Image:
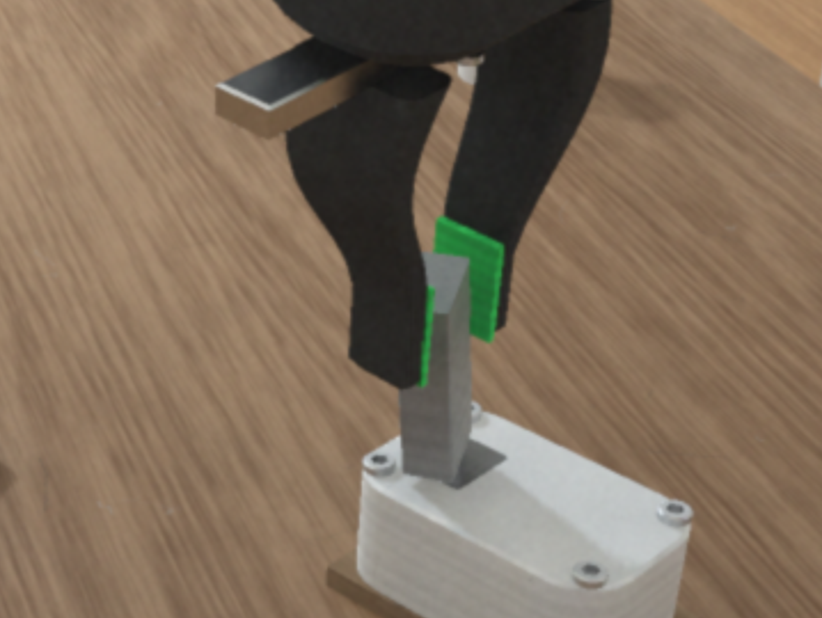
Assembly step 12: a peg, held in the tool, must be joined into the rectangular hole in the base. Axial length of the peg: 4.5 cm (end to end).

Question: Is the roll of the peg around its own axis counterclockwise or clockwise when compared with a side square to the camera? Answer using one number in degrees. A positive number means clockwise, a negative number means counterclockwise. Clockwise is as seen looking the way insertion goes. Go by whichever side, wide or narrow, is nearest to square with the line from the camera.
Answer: 16.6
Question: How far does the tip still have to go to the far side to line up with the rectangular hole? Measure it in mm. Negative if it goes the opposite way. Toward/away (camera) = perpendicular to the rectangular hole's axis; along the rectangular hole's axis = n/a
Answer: 2.4
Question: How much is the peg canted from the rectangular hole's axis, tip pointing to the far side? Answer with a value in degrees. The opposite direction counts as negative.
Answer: 13.3
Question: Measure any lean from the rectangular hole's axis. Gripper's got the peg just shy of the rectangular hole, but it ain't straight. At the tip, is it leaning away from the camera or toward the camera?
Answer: Away
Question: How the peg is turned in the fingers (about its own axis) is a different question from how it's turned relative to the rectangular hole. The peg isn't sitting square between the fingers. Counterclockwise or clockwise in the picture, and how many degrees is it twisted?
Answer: Counterclockwise, 24.7°
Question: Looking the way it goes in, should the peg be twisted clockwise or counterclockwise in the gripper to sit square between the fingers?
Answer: It should be twisted clockwise in the gripper.
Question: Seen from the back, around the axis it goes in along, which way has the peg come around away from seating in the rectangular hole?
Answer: Counterclockwise
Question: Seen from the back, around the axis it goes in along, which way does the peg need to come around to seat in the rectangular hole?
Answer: Clockwise
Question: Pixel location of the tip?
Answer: (437, 450)
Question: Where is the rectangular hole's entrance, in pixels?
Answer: (461, 462)
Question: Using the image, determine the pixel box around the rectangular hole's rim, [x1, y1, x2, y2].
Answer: [412, 435, 509, 491]
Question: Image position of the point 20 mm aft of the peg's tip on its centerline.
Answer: (435, 379)
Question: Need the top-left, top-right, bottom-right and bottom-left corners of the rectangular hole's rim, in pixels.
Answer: (412, 467), (464, 435), (509, 457), (457, 491)
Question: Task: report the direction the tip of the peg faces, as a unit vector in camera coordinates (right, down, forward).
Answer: [0.13, 0.67, 0.73]
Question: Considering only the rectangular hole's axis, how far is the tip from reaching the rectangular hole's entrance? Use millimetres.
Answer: 4.0 mm
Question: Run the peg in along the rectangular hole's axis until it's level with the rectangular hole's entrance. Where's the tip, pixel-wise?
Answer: (436, 466)
